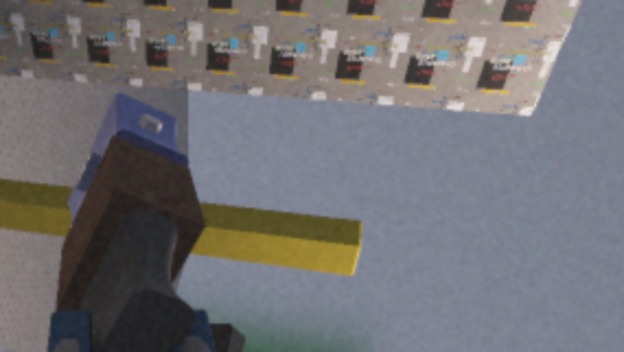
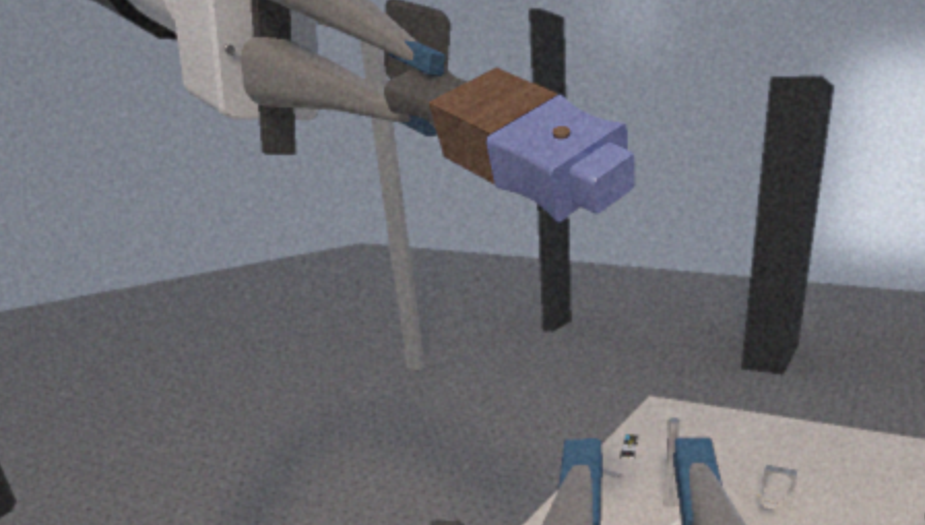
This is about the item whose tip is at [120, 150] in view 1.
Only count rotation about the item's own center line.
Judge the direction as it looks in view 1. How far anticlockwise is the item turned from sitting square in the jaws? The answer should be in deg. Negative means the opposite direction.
-24
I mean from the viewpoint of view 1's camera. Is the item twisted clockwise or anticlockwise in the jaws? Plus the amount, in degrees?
24° clockwise
